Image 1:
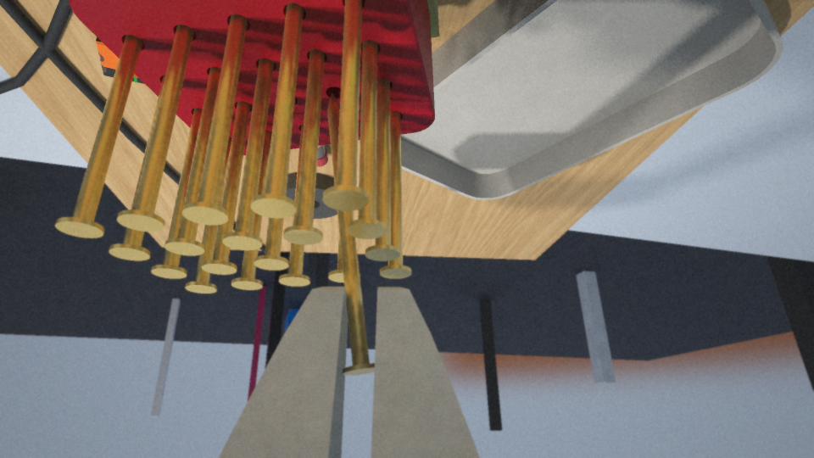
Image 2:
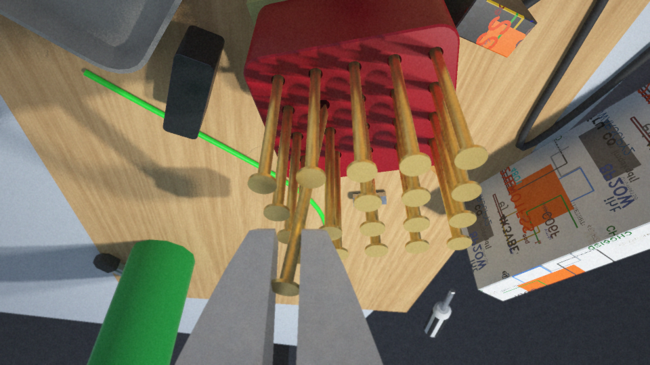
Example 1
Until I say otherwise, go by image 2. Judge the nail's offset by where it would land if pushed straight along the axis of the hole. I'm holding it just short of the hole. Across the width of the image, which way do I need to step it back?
To the left.
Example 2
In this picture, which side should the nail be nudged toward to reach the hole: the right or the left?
It should be nudged toward the left.
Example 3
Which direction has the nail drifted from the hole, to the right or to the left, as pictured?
It has drifted to the right.
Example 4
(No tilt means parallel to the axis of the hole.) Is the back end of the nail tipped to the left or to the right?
left
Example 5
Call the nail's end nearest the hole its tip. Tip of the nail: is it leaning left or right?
Right.
